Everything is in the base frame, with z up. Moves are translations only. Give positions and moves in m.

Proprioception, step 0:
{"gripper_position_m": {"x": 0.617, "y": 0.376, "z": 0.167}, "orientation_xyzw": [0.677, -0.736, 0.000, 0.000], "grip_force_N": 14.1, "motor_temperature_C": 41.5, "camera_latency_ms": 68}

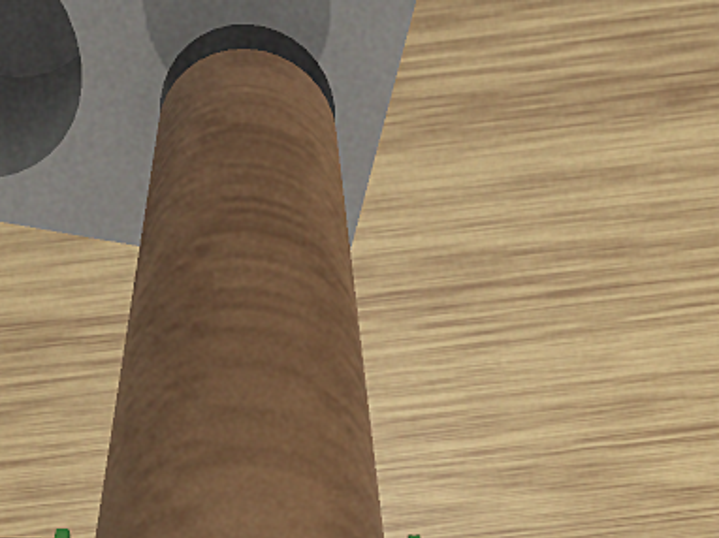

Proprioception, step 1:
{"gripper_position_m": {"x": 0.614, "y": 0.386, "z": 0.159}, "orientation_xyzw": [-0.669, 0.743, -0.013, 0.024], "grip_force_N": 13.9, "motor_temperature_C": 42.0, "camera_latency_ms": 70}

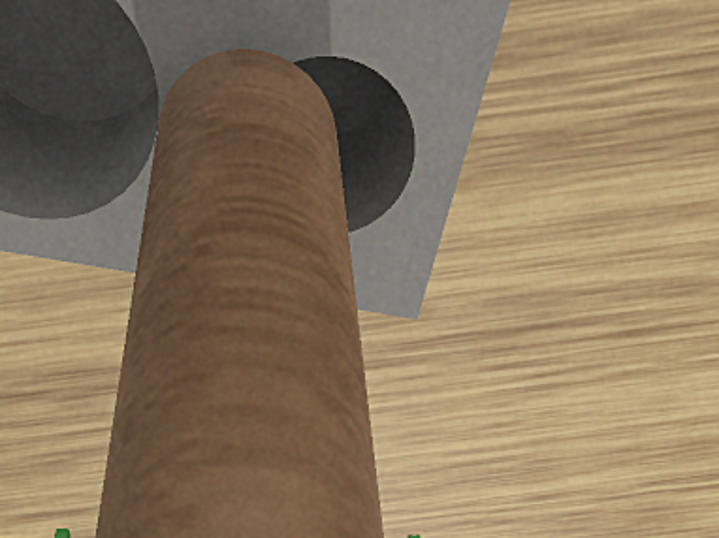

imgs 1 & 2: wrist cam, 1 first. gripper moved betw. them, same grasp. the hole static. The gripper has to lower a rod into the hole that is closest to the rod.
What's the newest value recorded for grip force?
13.9 N

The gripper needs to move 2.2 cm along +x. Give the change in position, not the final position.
{"x": 0.022, "y": 0.000, "z": 0.000}
